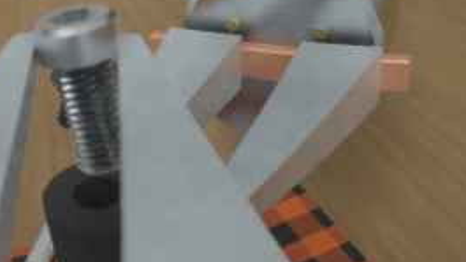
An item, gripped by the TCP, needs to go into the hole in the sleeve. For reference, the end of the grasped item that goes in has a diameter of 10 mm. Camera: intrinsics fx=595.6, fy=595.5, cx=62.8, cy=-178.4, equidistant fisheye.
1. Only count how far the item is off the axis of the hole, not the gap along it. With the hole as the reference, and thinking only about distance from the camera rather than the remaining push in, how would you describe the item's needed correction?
Further from the camera

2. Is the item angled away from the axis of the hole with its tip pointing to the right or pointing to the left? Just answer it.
right

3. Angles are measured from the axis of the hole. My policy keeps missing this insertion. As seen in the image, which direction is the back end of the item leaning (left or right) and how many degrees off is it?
Left, 3 degrees

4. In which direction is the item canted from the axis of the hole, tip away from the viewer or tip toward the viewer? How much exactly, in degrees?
toward, 9°

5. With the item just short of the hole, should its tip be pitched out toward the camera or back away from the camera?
Back away from the camera
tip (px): (103, 162)
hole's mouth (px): (98, 192)
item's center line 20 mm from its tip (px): (83, 70)
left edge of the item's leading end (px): (78, 166)
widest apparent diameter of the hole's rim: 51 px
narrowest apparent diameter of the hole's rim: 32 px
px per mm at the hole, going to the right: 4.9
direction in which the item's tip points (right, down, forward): [0.20, 0.98, -0.04]
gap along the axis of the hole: 12.1 mm
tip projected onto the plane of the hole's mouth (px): (110, 205)
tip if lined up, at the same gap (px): (90, 149)
